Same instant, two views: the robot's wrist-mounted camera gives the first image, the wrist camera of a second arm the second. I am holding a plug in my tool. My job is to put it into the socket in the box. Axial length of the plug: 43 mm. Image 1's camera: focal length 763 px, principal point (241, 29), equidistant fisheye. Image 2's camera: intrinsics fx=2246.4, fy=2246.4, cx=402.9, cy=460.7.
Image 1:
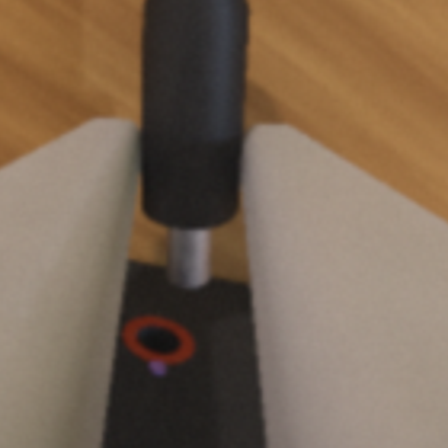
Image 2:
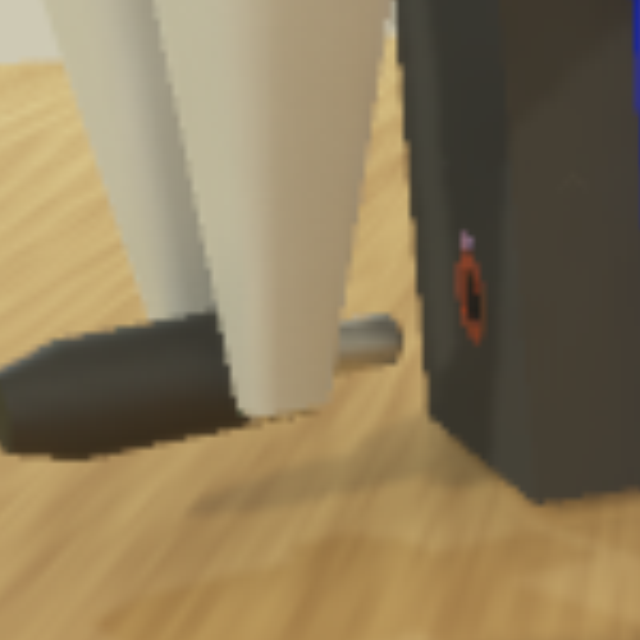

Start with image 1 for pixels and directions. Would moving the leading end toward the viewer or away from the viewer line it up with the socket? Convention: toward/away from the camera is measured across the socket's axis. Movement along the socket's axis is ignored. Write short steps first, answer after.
Image 1: leading end at (187, 280), socket at (158, 339)
Image 2: leading end at (396, 336), socket at (471, 296)
Let g be the gap along the axis, d the offset away from image 1's camera, and s the offset to the right in image 1
s ≈ 1.5 mm
In image 1 it looks 8.5 mm out along the axis: 0.79 g + 0.62 d - 0.01 s = 8.5
In image 2 it looks 3.1 mm across the axis (down is positive): 0.94 d - 0.33 s = 3.1
Solving: g = 7.8 mm, d = 3.8 mm
So: toward
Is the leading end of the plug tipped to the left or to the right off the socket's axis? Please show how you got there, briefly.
Leading end at (187, 280)
30 mm back along its center line: (194, 57)
If it were straight, that would be at (248, 65)
The difference has a component of 54.4 px to the left
At about 8.8 px/mm, that's 54.4 / 8.8 = 6.2 mm
Its rear end leans asin(6.2 / 30) = 12° that way, so its leading end points to the right
So: right
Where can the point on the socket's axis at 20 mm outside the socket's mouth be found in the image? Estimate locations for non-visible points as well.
(194, 211)
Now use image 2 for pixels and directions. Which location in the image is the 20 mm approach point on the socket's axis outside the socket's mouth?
(282, 322)
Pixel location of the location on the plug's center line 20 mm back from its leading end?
(217, 371)
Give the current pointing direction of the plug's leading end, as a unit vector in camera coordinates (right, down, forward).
[0.89, -0.20, 0.41]
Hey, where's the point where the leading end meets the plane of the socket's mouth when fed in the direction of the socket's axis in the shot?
(468, 326)
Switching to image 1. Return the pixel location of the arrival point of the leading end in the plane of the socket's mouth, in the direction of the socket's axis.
(174, 326)
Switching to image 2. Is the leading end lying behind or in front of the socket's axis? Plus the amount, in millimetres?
2.7 mm behind
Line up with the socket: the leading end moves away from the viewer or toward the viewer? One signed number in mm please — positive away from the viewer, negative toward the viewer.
-2.7
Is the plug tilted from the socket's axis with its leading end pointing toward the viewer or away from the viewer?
away
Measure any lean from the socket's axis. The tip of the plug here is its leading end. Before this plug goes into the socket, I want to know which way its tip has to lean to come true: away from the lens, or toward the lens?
Toward the lens
